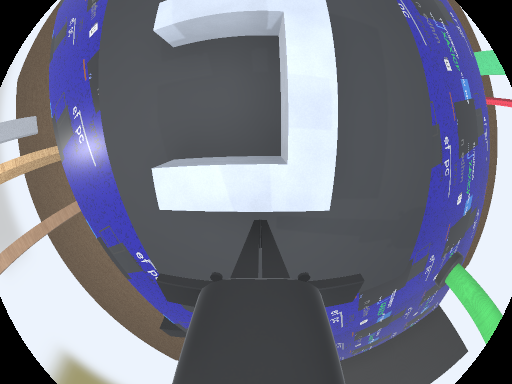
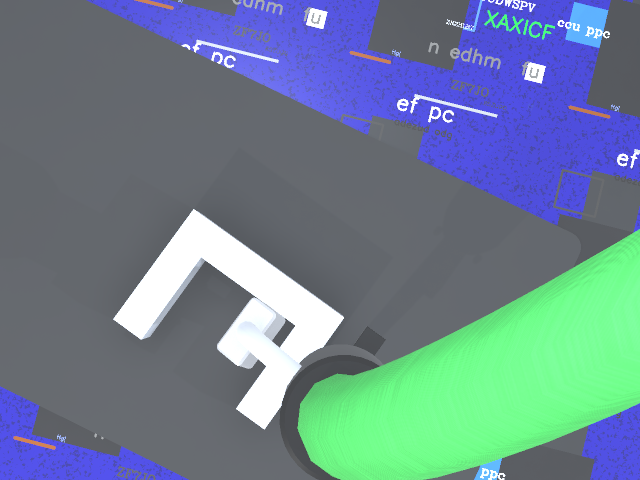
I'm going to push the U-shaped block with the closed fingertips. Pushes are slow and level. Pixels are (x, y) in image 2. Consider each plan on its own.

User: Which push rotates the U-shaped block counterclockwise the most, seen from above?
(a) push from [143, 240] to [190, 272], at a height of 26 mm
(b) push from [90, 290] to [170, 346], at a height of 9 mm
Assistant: (b)

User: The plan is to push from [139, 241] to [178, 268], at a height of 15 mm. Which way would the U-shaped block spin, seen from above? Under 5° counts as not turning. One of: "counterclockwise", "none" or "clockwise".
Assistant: none

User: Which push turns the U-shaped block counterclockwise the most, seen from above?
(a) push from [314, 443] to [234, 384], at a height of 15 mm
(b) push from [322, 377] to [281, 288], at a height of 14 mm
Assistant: (b)

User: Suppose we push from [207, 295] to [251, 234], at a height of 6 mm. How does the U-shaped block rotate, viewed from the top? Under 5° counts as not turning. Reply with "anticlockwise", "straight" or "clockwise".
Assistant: clockwise

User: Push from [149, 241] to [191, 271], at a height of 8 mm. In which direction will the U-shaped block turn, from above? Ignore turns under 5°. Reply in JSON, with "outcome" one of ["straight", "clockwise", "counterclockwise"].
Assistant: {"outcome": "straight"}

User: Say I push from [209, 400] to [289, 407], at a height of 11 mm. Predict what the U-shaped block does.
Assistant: It slides, and turns counterclockwise by about 20° (seen from above).

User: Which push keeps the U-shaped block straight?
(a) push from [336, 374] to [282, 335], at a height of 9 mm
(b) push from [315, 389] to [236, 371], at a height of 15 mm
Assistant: (a)

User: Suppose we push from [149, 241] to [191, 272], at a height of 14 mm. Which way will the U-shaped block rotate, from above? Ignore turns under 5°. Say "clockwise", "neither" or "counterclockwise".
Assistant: neither

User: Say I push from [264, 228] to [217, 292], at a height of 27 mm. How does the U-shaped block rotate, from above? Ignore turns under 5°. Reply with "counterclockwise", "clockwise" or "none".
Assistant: counterclockwise

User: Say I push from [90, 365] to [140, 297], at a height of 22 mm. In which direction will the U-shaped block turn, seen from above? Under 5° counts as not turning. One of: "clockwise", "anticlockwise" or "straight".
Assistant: clockwise

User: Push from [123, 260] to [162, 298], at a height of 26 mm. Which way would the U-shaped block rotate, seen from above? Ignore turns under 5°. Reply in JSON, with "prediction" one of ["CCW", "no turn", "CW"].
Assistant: {"prediction": "CCW"}

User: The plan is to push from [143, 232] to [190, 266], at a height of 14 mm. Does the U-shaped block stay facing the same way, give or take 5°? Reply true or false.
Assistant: true

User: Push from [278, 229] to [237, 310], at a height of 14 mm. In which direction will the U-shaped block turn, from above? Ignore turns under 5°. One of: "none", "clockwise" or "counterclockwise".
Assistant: none
